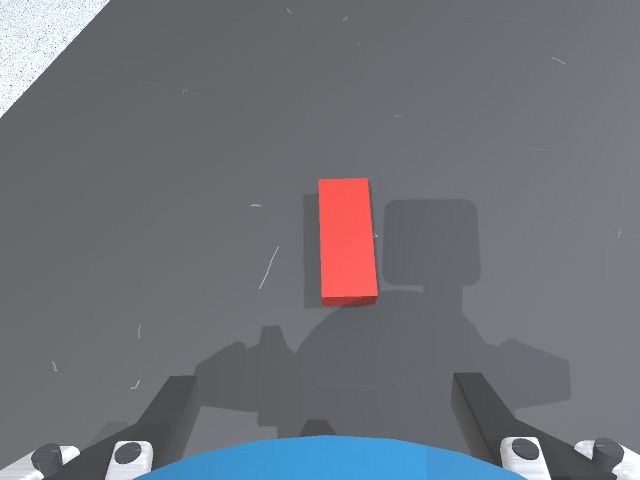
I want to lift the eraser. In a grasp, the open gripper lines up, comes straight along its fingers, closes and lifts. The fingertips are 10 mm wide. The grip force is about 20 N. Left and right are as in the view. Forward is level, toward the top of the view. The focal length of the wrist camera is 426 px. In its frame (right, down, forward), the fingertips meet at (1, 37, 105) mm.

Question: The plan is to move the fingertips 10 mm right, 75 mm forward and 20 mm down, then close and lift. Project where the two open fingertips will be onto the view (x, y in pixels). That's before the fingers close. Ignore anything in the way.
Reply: (267, 179) and (438, 176)

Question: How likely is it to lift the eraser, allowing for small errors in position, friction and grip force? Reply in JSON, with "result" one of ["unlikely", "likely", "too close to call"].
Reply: {"result": "unlikely"}

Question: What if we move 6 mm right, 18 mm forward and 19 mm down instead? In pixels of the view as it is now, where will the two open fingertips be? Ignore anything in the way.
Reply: (242, 335) and (446, 332)

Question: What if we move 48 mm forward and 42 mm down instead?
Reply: (243, 270) and (405, 268)

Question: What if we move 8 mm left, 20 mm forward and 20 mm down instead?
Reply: (198, 331) and (399, 328)

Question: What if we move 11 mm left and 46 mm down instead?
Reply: (201, 405) and (382, 404)

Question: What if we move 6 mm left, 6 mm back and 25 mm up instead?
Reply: (127, 410) and (459, 406)

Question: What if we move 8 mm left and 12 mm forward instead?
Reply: (172, 342) and (413, 339)
